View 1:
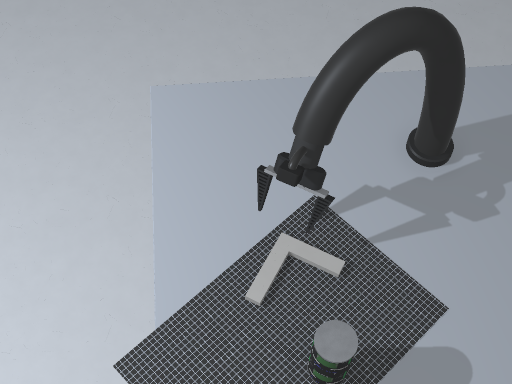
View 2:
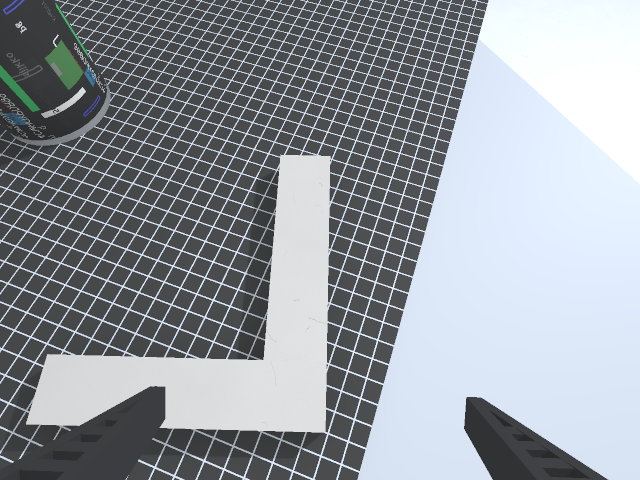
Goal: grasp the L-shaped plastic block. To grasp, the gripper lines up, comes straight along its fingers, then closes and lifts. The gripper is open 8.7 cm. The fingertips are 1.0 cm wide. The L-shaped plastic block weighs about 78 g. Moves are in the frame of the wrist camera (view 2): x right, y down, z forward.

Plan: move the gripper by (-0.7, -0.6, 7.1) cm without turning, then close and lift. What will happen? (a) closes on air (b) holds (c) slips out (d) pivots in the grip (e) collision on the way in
b

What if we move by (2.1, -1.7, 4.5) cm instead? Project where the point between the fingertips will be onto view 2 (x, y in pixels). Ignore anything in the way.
(368, 318)

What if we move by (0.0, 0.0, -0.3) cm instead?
(315, 412)

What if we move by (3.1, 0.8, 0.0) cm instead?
(423, 436)

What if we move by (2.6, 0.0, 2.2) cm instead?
(391, 380)

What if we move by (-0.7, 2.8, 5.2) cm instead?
(300, 420)

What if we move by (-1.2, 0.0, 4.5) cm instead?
(286, 360)
